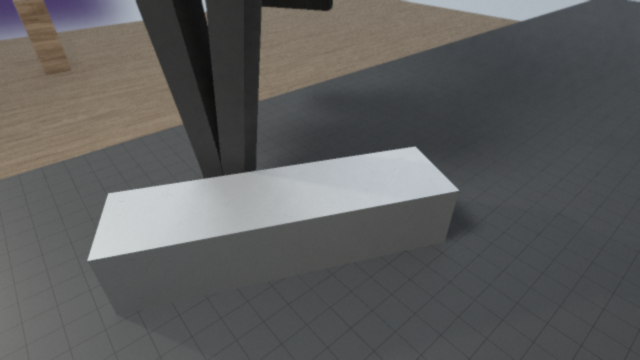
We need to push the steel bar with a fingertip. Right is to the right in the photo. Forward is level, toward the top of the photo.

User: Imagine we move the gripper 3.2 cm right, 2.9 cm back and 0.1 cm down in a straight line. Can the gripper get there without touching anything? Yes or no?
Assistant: No
